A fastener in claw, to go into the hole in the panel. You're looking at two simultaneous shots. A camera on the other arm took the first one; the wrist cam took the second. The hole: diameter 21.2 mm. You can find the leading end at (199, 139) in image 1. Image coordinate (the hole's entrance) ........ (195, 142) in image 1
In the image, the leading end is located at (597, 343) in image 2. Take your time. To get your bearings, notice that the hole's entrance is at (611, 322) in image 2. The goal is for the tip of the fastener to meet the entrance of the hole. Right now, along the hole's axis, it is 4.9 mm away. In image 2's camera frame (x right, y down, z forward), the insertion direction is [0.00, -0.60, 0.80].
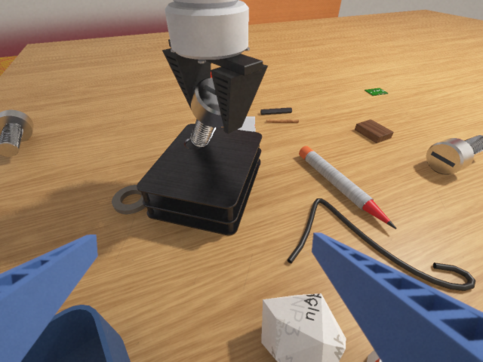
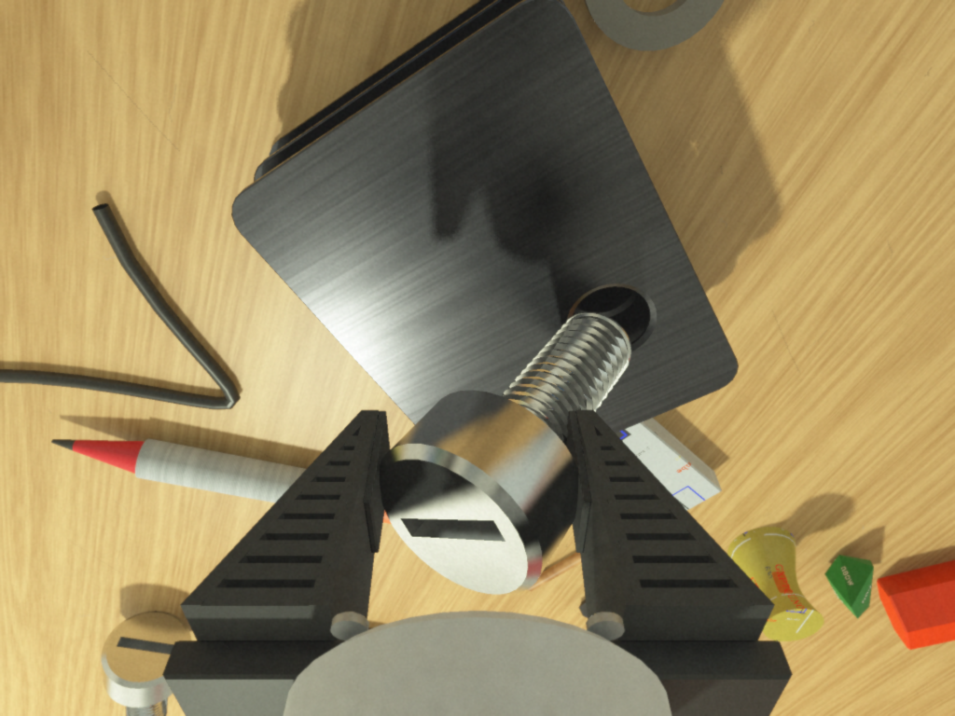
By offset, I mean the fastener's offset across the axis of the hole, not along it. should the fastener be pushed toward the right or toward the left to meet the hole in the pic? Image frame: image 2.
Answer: toward the right
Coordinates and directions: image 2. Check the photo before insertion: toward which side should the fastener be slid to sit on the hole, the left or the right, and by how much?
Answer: The right, 4.9 mm
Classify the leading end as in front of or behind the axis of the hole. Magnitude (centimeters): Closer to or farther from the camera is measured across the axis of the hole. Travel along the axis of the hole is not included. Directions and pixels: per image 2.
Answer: Behind, 0.19 cm
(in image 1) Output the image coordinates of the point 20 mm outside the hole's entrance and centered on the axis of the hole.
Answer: (192, 126)
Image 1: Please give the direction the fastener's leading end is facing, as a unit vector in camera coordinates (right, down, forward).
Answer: [-0.37, 0.39, 0.84]
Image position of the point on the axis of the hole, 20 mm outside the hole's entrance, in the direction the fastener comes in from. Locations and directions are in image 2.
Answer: (624, 367)
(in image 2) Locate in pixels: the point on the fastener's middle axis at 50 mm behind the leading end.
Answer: (504, 460)
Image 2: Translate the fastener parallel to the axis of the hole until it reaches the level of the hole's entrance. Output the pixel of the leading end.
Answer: (595, 332)
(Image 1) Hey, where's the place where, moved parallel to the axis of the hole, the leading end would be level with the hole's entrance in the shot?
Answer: (200, 143)
